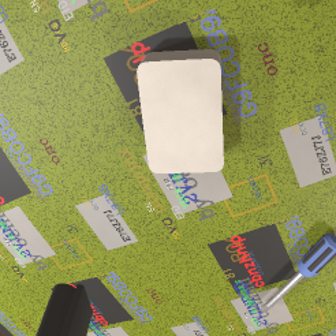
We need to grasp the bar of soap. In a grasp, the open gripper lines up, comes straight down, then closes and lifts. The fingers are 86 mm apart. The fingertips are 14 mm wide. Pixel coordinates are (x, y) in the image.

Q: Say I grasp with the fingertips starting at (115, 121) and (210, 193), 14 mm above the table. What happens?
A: It slips out as the fingers close.
